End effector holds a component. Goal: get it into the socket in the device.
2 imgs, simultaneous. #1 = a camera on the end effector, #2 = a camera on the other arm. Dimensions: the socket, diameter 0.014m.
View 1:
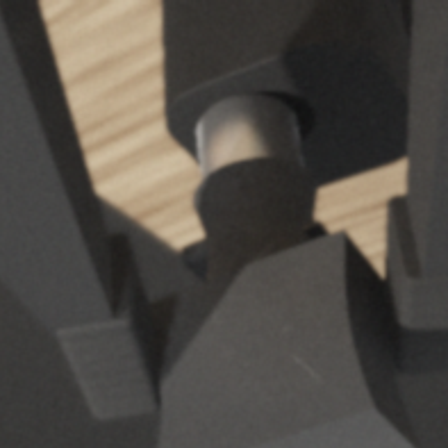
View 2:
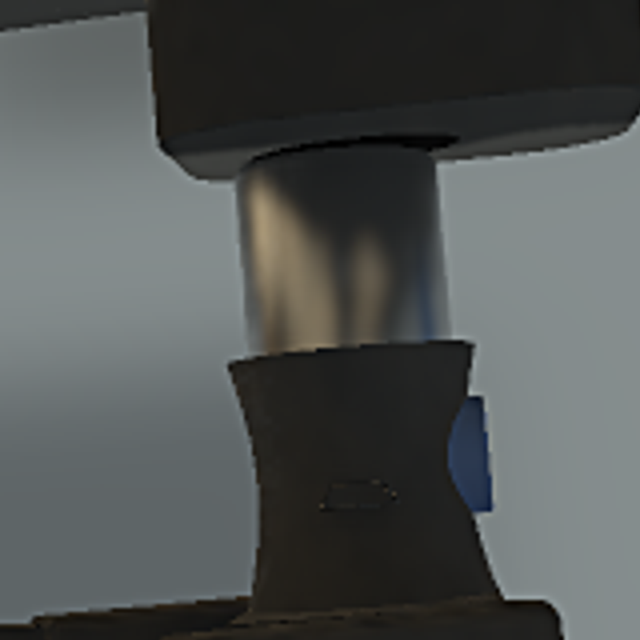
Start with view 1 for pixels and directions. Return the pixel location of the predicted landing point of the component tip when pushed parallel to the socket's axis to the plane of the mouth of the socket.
(246, 122)
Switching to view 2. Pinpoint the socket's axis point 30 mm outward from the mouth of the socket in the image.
(404, 604)
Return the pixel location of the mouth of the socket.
(355, 150)
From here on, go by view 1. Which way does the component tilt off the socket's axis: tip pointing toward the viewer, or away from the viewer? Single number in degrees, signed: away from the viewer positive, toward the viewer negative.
2
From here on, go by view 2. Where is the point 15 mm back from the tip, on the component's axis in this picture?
(353, 387)
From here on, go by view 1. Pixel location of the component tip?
(246, 125)
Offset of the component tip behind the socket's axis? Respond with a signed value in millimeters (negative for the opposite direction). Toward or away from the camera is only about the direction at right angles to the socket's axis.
-1
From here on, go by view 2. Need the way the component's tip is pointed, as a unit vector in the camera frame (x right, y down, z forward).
[-0.09, -0.99, 0.11]
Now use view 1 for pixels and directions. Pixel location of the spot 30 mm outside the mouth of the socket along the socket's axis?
(283, 306)
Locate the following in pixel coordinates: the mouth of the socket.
(265, 122)
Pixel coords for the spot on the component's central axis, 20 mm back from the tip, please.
(261, 240)
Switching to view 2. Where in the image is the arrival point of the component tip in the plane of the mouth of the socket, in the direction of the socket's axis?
(334, 157)
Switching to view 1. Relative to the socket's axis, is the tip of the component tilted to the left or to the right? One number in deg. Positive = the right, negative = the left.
-2
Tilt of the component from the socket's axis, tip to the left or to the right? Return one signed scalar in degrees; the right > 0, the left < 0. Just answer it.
-2
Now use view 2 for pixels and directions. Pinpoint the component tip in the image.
(334, 163)
